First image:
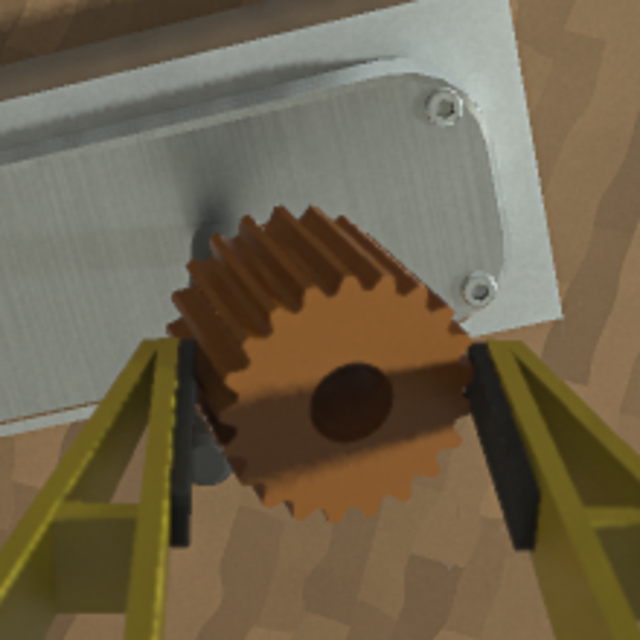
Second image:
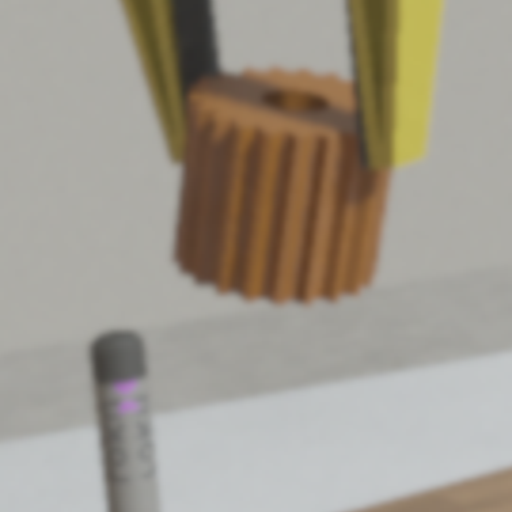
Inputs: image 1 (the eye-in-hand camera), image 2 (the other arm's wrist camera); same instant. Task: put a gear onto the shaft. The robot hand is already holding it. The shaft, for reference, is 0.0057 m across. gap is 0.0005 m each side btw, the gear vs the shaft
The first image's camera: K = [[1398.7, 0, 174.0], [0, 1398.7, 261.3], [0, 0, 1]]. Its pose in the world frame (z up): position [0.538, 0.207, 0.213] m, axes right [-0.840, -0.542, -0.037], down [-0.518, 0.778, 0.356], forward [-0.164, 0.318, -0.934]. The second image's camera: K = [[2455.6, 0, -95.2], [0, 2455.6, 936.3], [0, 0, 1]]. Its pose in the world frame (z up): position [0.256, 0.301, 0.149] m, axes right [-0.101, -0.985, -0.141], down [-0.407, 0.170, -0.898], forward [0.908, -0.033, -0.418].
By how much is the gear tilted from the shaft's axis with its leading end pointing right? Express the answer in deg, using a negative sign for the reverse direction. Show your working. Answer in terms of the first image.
Leading end at (282, 318)
10 mm back along its center line: (321, 366)
If it were straight, that would be at (287, 368)
The difference has a component of 34.6 px right
At about 12.54 px/mm, that's 34.6 / 12.54 = 2.8 mm
Its tail end leans asin(2.8 / 10) = 16° that way, so its leading end points left
Answer: -16
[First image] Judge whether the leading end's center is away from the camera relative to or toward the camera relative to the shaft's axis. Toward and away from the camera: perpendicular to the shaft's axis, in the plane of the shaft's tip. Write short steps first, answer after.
The first image: leading end at (282, 318), shaft at (205, 464)
The second image: leading end at (273, 265), shaft at (115, 334)
Let g be the gap along the axis, d the offset away from the first image's camera, and s the offset to the right in the first image
s ≈ 7.2 mm
In the first image it looks -12.7 mm out along the axis: 0.49 g + 0.87 d - 0.05 s = -12.7
In the second image it looks 4.7 mm out along the axis: 0.98 g - 0.14 d - 0.15 s = 4.7
Solving: g = 3.6 mm, d = -16.2 mm
Answer: Toward
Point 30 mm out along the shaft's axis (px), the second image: (82, 21)
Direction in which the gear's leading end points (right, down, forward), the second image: [-0.04, 0.79, 0.61]
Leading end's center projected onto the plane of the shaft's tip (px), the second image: (276, 300)
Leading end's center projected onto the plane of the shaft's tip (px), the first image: (281, 303)
